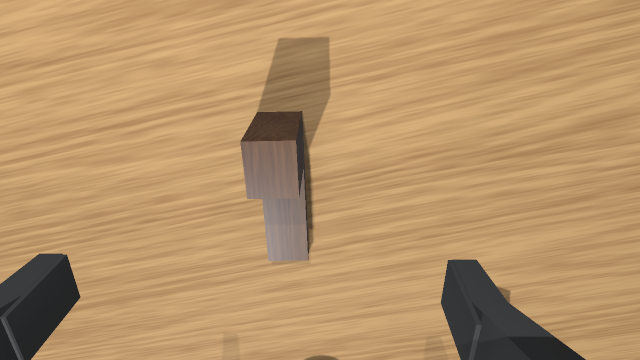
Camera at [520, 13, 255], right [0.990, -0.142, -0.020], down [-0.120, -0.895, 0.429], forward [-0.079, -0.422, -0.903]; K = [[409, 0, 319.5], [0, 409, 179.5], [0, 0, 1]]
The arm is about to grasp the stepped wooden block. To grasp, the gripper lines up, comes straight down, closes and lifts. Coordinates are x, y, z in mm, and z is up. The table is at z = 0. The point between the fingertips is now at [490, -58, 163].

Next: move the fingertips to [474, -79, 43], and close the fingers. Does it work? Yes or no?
Yes
